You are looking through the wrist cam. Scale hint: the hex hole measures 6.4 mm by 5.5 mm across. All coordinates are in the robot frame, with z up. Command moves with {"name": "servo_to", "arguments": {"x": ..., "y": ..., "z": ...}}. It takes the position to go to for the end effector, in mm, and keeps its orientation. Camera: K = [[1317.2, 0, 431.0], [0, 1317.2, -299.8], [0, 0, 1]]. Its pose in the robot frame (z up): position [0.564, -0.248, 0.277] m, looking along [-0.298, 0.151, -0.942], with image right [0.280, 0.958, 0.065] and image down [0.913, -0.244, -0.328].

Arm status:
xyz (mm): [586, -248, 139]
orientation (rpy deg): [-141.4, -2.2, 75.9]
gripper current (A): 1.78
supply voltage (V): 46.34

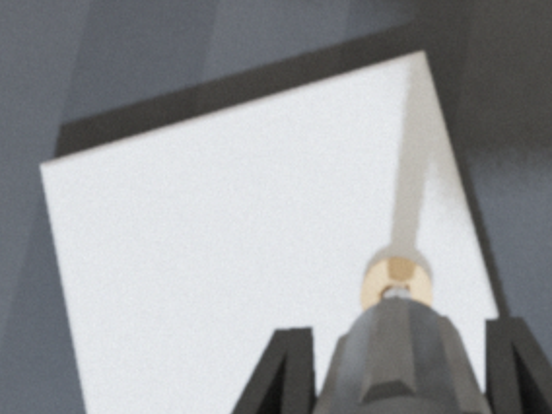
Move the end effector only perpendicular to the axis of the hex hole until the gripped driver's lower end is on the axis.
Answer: {"name": "servo_to", "arguments": {"x": 586, "y": -248, "z": 139}}
